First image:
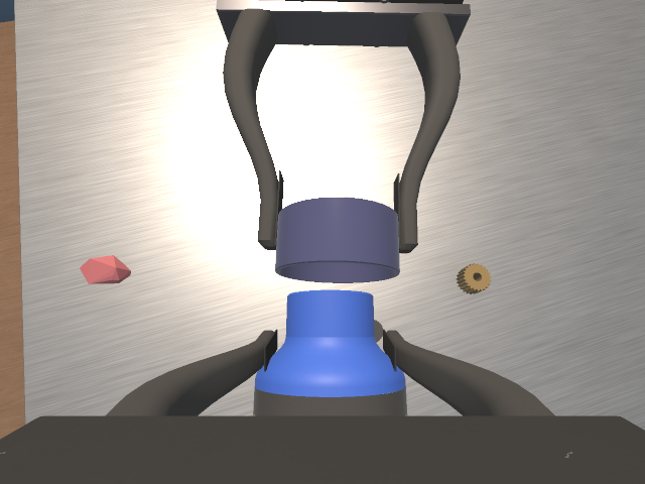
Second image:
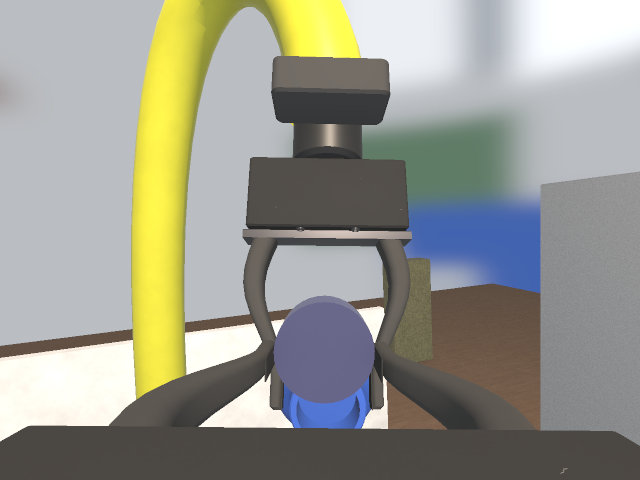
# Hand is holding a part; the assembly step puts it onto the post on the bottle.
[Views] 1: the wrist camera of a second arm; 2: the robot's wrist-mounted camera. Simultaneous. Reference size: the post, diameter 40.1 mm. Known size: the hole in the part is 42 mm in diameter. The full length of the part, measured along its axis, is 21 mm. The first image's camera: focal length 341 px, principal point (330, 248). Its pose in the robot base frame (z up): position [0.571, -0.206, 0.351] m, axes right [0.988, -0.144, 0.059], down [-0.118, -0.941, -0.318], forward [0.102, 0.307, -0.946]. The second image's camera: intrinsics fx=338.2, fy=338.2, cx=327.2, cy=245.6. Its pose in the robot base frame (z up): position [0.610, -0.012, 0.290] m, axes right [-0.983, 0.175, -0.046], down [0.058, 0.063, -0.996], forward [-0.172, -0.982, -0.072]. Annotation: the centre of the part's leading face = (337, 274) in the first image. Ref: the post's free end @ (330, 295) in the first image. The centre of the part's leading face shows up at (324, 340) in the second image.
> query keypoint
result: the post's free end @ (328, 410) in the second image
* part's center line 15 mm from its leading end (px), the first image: (337, 234)
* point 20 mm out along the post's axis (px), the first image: (330, 253)
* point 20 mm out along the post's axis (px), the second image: (329, 431)
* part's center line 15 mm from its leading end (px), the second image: (324, 348)
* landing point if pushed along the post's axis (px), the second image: (324, 338)
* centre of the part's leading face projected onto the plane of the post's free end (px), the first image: (337, 283)
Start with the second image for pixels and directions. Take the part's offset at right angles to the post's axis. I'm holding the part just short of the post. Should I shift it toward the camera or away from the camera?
I should shift it away from the camera.
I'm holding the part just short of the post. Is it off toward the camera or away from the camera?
It's off toward the camera.
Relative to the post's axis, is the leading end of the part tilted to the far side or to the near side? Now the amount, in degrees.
0 deg
